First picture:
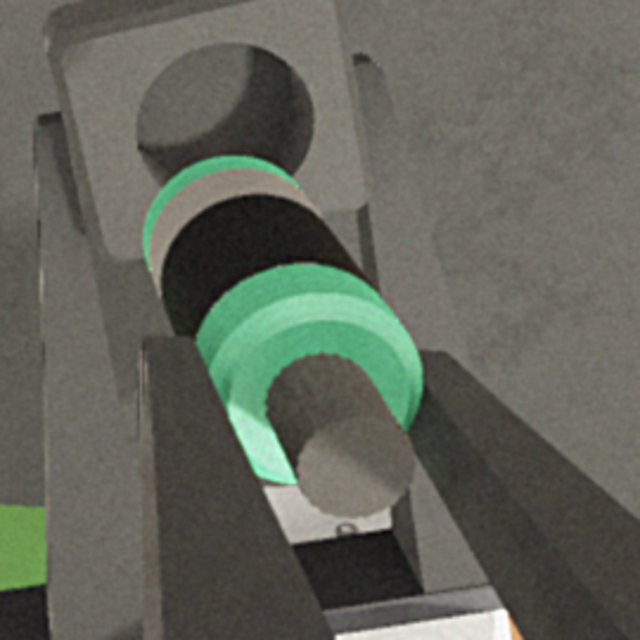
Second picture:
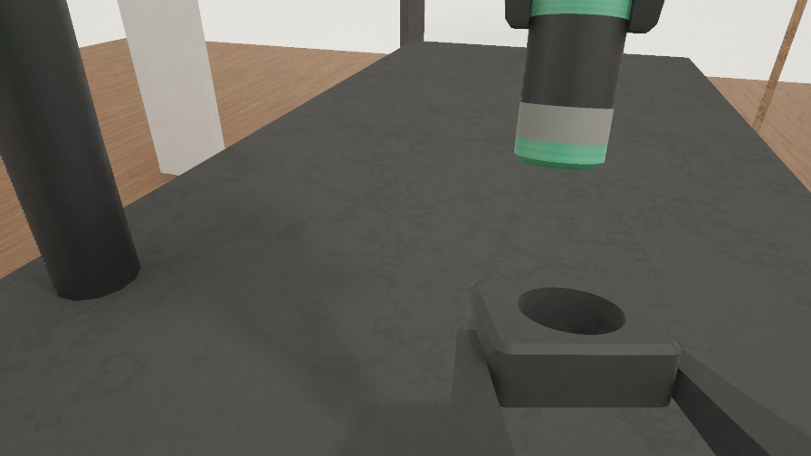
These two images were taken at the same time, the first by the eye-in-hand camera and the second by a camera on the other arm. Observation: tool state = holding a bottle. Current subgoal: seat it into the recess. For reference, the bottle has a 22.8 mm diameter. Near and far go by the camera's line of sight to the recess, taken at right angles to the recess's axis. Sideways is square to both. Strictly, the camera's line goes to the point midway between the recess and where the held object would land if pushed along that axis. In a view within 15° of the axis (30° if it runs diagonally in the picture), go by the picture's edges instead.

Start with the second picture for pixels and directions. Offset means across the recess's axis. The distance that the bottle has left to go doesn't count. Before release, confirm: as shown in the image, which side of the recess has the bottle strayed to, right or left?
Left

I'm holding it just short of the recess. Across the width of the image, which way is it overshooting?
To the left.

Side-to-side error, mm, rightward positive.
-8.0 mm
